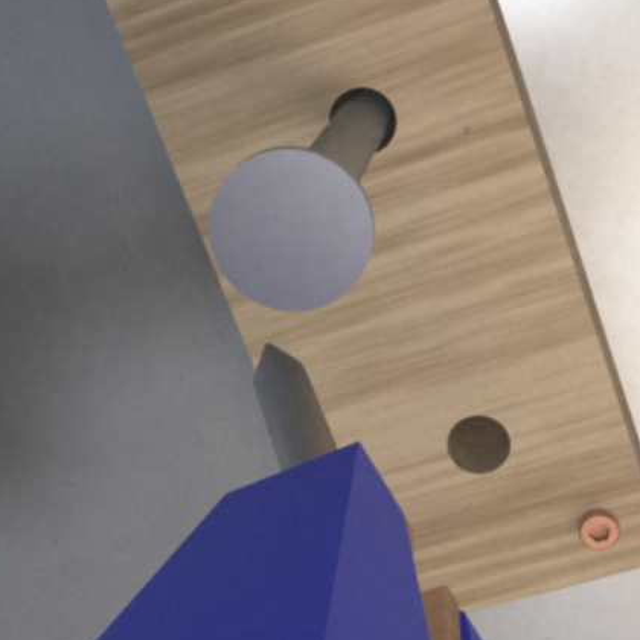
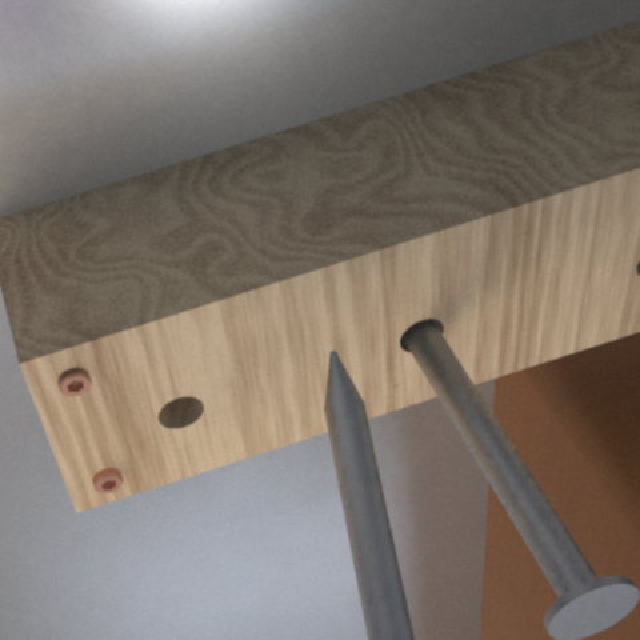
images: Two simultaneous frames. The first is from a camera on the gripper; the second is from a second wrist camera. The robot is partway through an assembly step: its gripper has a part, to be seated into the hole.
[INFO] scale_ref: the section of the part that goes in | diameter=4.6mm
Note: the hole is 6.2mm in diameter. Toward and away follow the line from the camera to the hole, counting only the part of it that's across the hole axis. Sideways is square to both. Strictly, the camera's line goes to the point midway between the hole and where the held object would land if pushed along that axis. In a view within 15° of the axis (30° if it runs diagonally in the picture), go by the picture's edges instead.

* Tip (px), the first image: (268, 346)
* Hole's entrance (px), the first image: (478, 444)
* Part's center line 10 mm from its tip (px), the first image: (286, 396)
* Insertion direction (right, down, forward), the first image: [0.11, -0.33, 0.94]
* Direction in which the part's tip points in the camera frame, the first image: [-0.21, -0.41, 0.89]
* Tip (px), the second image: (333, 352)
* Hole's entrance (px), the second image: (181, 412)
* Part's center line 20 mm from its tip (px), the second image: (367, 519)
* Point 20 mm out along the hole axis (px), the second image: (228, 541)
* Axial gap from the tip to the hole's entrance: 9 mm
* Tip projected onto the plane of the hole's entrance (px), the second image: (305, 300)
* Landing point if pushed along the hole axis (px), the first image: (284, 316)
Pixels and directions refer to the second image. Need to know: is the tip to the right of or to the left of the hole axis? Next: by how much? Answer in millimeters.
Right, 20 mm
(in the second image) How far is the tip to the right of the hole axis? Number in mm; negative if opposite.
20
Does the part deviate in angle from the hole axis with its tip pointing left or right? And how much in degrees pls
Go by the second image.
Right, 13.8°
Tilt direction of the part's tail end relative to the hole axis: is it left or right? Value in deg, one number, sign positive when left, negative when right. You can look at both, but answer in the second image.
13.8
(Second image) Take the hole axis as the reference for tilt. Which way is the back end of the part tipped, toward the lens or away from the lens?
Away from the lens
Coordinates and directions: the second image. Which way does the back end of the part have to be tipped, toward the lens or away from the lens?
Toward the lens
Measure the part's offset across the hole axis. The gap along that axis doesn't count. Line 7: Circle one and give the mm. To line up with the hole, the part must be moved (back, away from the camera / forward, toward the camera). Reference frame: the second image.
Back, away from the camera, 10 mm
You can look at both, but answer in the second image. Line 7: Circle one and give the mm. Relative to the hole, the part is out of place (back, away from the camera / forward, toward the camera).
Forward, toward the camera, 10 mm
